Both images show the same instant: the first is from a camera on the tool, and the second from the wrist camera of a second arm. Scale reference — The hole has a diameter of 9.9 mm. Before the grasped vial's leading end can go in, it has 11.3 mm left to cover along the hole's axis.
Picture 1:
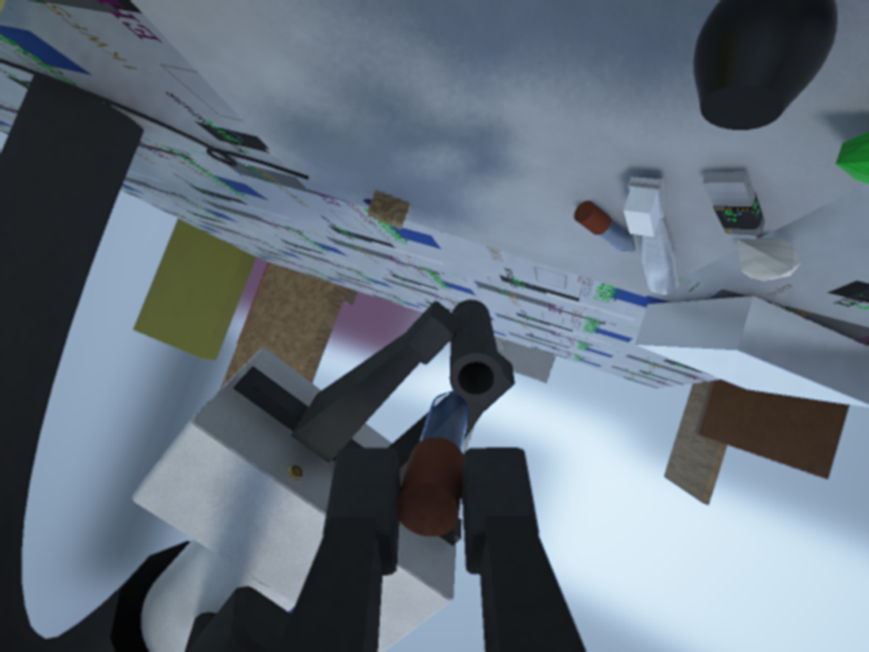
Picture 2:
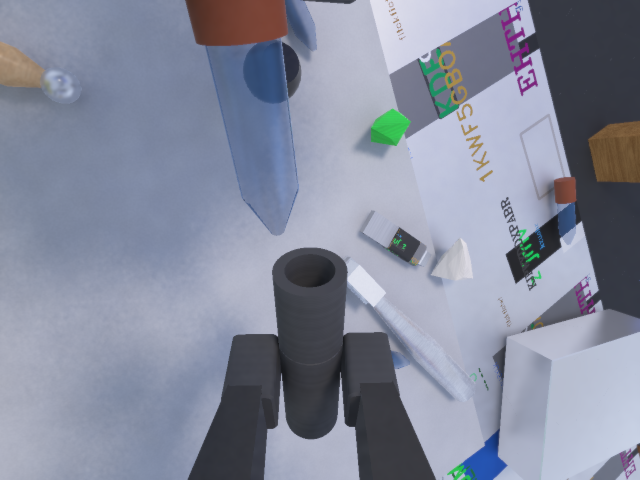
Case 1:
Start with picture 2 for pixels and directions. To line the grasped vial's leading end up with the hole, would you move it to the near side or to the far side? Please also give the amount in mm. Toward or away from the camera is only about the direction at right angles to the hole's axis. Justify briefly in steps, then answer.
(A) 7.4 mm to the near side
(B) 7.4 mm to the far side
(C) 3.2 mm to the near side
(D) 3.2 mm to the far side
Picture 2: tip at (277, 231), hole at (310, 269)
Picture 1: tip at (452, 394), hole at (476, 378)
Let g be the gap along the axis, d the offset away from picture 2's camera, and s the offset to the right in picture 2
s ≈ -5.5 mm
In picture 2 it looks 6.4 mm out along the axis: 0.76 g + 0.65 d + 0.03 s = 6.4
In picture 1 it looks 3.5 mm out along the axis: 0.43 g - 0.65 d + 0.63 s = 3.5
Solving: g = 11.4 mm, d = -3.2 mm
=> D
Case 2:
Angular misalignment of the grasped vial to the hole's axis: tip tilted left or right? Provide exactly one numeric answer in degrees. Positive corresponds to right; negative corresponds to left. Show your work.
Tip at (277, 231)
30 mm back along its center line: (239, 22)
If it were straight, that would be at (261, 19)
The difference has a component of 20.9 px left
At about 8.76 px/mm, that's 20.9 / 8.76 = 2.4 mm
Its rear end leans asin(2.4 / 30) = 5° that way, so its tip points right
=> 5
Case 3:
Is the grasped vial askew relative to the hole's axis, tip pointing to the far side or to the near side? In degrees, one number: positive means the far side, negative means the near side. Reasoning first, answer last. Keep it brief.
If it were straight, the grasped vial would be seen about 56° from end-on
It's seen about 54° from end-on
Its rear end leans 56 - 54 = 2° to the near side, so its tip points to the far side
=> 2
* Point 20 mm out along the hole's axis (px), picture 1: (479, 415)
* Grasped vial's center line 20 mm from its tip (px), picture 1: (443, 437)
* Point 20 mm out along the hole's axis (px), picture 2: (308, 174)
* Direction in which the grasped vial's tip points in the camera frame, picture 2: [0.06, 0.78, 0.62]
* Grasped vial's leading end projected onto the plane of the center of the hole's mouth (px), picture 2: (281, 282)
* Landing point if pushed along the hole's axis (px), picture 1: (453, 374)
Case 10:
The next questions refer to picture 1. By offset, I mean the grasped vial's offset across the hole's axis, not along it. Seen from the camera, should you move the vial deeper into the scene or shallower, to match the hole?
Deeper
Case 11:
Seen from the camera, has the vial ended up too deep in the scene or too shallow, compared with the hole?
Too shallow
